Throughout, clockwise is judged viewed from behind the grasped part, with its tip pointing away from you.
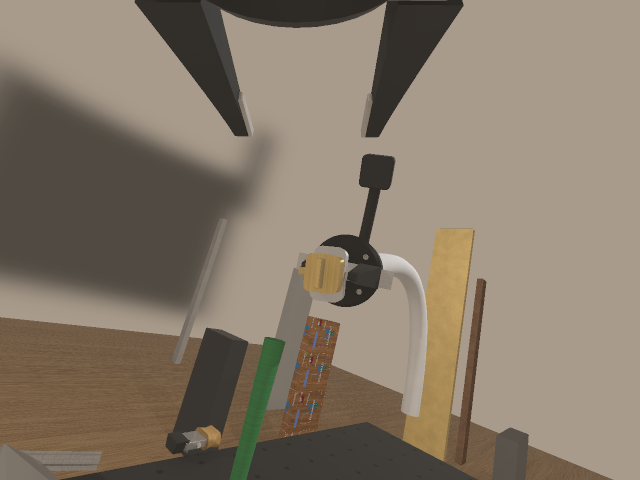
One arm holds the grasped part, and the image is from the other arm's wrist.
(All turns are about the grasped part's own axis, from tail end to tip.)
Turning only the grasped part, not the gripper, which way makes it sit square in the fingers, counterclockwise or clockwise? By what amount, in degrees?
Counterclockwise, 6°
